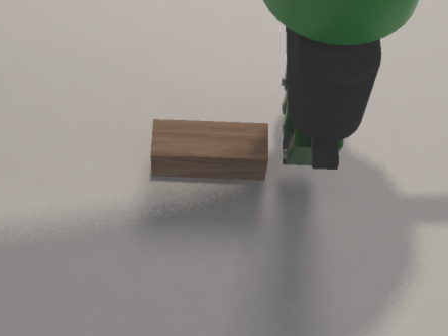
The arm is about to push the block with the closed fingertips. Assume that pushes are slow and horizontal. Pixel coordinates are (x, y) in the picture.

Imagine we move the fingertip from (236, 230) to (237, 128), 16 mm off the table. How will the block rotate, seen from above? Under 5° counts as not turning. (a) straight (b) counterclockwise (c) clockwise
b
